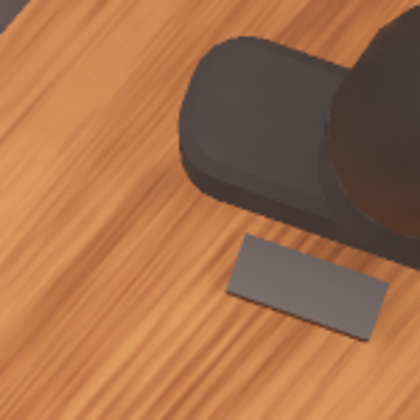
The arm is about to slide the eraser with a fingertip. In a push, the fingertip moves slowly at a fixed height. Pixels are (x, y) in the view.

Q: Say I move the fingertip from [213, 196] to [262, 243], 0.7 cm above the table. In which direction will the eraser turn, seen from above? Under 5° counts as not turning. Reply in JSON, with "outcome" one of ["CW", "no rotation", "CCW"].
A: {"outcome": "no rotation"}
